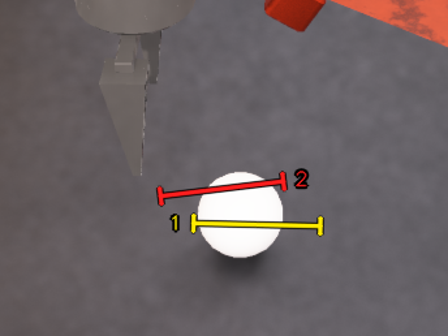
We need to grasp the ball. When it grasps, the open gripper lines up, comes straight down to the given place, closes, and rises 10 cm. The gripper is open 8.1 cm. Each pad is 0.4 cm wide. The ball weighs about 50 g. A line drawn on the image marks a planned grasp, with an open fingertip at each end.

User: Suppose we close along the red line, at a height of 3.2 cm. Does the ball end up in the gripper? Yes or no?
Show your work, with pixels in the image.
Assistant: Open fingertips: [160, 196] and [283, 181]
Way in: clear.
The fingers overlap it by 1.4 cm from their tips.
They meet a corner or a slope.
That's too steep for friction to hold.
Answer: No
